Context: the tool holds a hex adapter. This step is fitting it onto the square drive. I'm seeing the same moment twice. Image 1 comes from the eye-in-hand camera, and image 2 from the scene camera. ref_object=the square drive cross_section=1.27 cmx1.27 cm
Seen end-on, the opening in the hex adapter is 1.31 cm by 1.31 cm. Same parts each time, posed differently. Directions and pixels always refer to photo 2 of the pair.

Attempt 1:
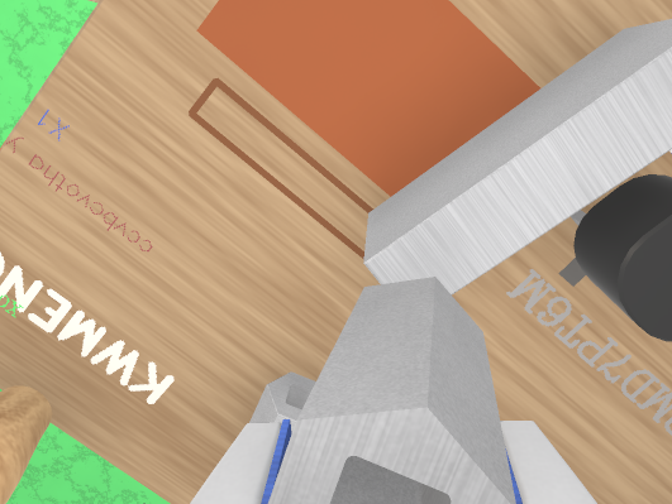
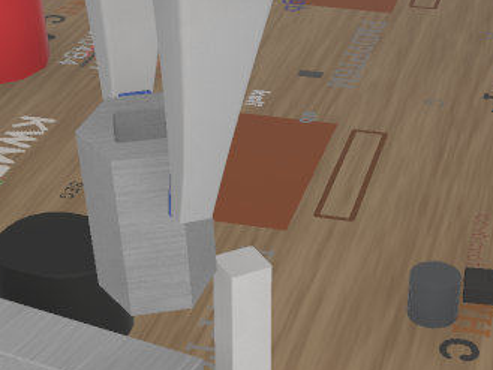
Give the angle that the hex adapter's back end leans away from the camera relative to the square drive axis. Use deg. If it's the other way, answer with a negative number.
-9
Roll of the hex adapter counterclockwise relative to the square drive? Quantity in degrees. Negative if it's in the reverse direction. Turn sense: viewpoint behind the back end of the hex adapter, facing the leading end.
-20
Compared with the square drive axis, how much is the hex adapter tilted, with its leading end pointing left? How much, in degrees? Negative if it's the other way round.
-2
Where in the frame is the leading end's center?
(158, 278)

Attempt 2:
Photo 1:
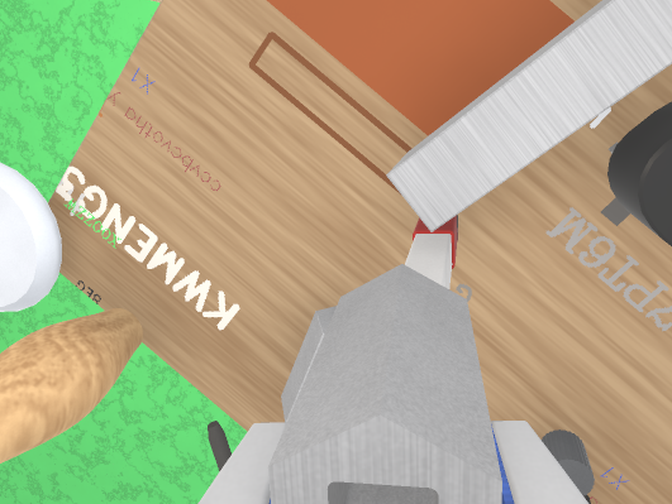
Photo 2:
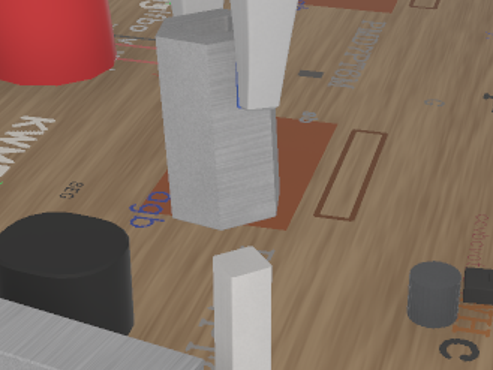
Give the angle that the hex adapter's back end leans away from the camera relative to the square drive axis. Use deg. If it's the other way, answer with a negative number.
4
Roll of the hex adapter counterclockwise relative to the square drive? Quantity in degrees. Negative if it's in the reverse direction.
-2
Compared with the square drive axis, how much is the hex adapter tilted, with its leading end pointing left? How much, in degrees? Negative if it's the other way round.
-3
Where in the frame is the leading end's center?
(227, 204)

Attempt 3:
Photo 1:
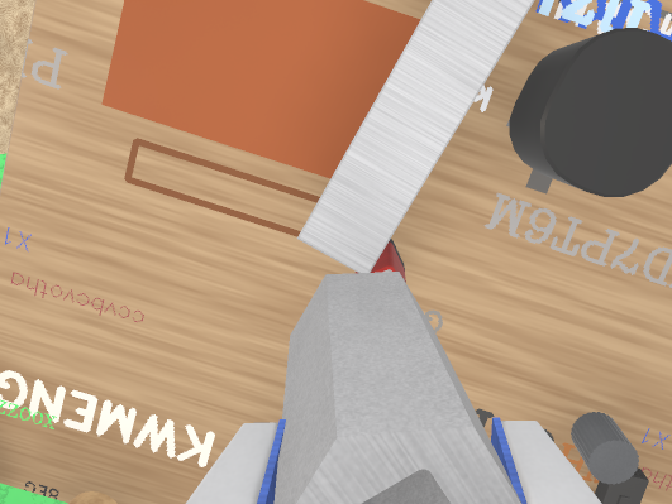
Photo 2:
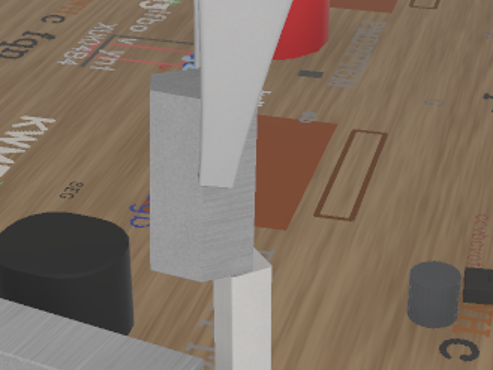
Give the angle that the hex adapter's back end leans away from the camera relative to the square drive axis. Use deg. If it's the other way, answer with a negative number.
8
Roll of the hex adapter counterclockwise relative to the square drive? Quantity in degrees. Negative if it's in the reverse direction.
5
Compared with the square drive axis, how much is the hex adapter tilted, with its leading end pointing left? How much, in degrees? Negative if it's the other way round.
2
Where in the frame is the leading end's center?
(201, 259)

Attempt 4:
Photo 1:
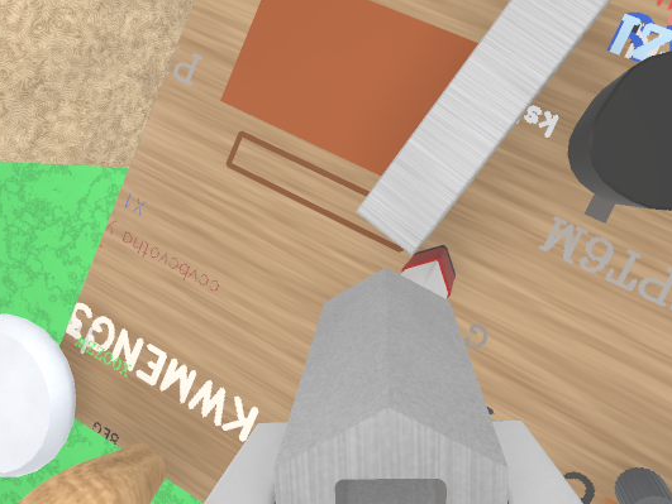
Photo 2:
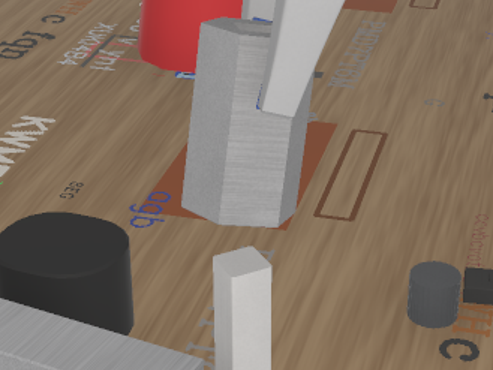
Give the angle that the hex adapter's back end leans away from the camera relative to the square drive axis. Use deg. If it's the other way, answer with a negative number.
12
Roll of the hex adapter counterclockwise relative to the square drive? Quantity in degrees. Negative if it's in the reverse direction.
-17
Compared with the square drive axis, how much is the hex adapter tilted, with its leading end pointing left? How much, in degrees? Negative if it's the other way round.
7
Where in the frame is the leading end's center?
(238, 210)

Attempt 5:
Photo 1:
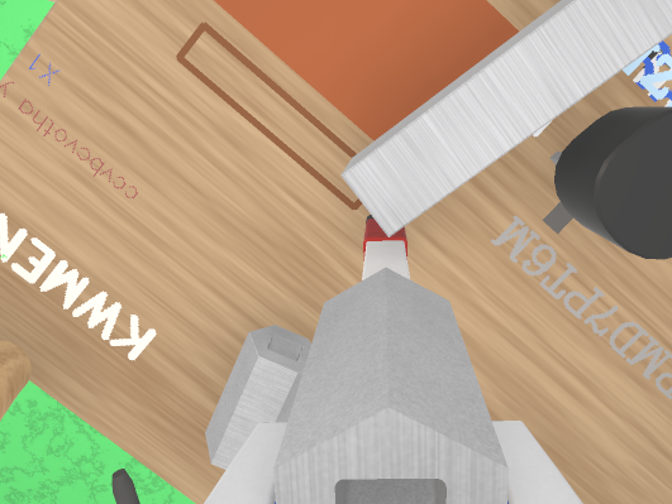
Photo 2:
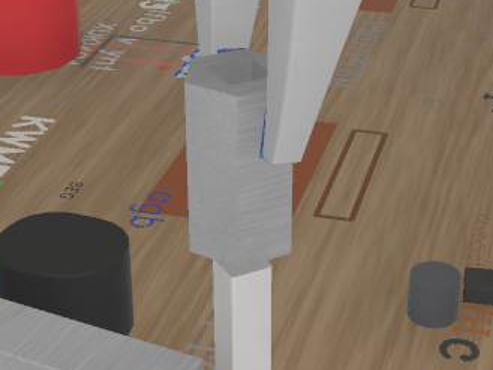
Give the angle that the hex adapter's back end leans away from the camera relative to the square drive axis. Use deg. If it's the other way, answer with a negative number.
0
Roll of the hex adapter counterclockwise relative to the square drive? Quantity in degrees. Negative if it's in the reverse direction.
0
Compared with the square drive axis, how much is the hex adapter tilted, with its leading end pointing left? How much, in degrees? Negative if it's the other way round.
0
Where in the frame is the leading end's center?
(241, 238)
